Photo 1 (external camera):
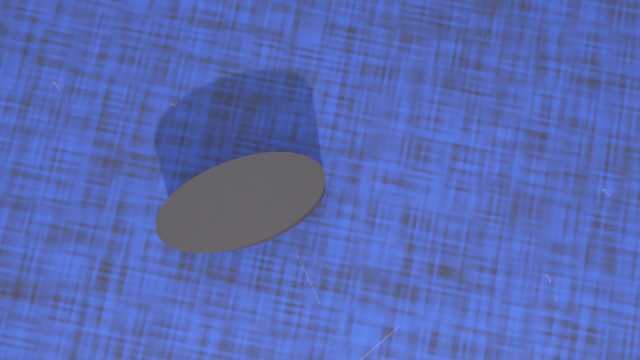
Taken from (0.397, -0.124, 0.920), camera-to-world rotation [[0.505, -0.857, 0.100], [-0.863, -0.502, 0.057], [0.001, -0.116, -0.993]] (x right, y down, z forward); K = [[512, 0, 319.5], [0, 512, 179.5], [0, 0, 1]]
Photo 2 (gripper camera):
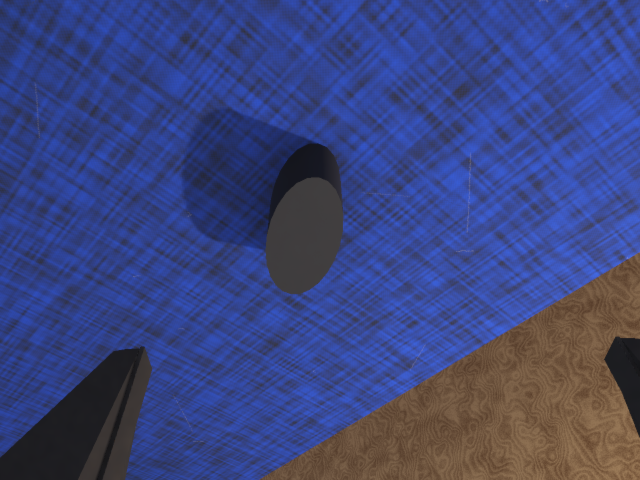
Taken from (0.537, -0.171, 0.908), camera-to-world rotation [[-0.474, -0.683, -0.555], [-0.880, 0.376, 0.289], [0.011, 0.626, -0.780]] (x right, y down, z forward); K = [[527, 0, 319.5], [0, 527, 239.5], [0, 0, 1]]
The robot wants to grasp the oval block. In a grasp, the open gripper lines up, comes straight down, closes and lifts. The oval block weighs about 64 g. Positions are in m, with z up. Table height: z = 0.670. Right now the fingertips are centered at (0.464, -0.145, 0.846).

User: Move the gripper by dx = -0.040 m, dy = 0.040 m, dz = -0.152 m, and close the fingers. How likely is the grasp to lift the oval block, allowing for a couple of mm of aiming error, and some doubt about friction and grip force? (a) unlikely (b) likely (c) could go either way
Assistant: c

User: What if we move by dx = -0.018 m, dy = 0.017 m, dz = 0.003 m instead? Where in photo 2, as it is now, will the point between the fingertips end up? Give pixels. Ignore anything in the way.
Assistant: (343, 438)

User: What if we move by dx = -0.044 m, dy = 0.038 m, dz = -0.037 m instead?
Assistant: (312, 379)
